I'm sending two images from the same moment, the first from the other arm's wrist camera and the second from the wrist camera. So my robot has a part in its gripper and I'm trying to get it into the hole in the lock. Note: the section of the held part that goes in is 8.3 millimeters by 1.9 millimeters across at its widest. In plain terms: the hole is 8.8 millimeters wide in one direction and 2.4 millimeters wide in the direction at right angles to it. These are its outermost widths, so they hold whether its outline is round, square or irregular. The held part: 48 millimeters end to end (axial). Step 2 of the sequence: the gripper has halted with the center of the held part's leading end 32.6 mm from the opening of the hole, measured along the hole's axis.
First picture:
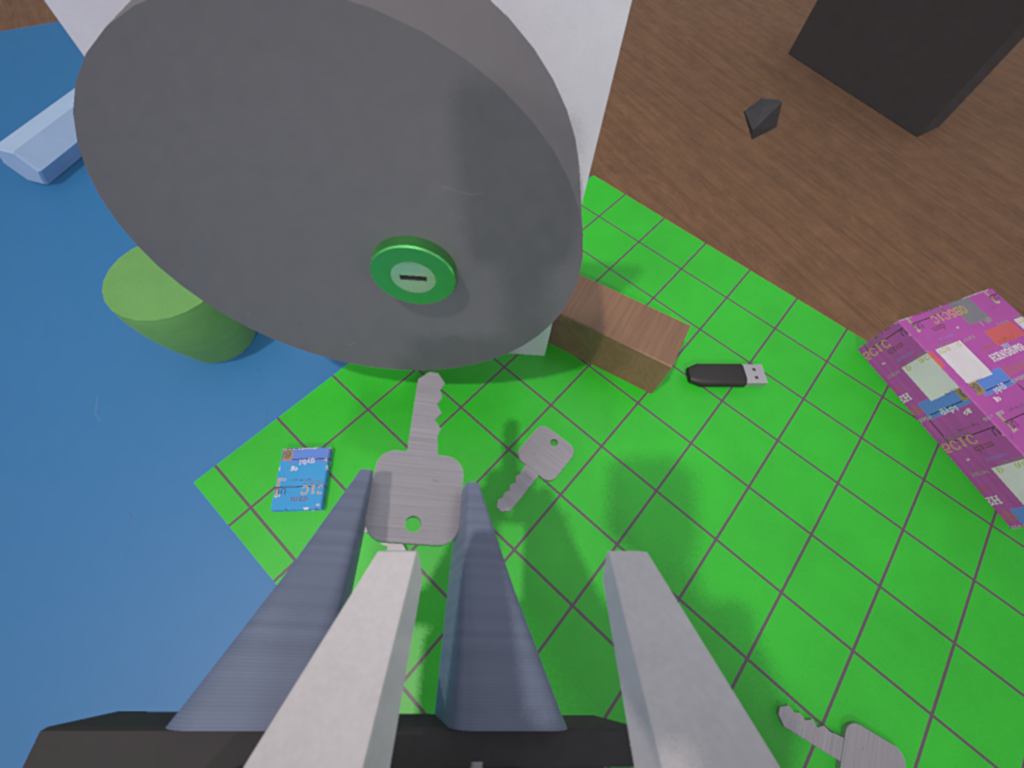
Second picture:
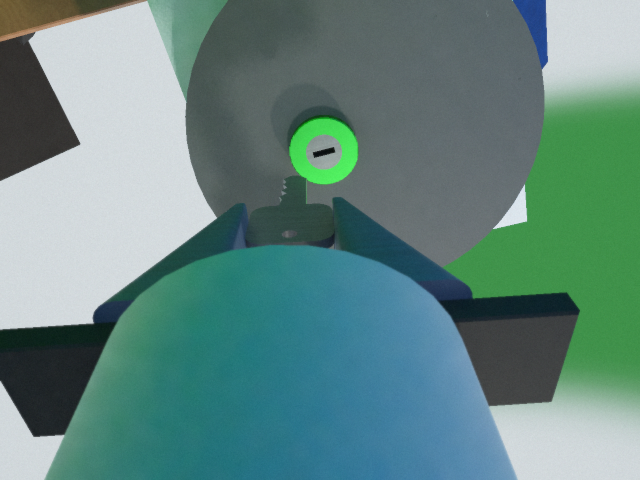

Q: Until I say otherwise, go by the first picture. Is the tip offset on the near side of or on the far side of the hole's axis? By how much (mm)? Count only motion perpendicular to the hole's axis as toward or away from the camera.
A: 2.1 mm to the far side
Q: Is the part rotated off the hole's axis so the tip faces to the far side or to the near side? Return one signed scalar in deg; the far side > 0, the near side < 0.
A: 0
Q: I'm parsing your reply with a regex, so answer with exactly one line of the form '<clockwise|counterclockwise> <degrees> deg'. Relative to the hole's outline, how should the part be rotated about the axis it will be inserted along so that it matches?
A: counterclockwise 12 deg
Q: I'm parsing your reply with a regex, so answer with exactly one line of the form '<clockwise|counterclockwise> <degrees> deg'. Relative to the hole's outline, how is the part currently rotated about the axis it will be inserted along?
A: clockwise 12 deg
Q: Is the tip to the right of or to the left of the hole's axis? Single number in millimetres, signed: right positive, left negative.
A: 10.6
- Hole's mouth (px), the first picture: (413, 278)
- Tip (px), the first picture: (433, 374)
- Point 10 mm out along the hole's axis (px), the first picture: (408, 302)
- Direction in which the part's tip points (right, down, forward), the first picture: [0.04, -0.88, 0.47]
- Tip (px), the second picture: (294, 178)
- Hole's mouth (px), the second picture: (324, 152)
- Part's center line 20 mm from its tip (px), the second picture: (292, 202)
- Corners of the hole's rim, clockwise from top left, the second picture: (312, 152), (334, 146), (335, 152), (314, 157)
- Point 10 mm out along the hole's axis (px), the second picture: (324, 160)
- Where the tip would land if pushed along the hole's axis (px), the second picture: (296, 148)
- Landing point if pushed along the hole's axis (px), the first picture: (445, 288)
